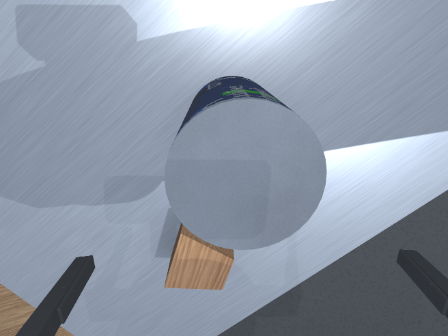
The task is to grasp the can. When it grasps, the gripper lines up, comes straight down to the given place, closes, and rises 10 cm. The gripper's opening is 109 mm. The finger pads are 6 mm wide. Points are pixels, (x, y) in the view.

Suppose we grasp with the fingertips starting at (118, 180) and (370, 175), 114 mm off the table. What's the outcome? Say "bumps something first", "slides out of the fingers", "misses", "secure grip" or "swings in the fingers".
secure grip
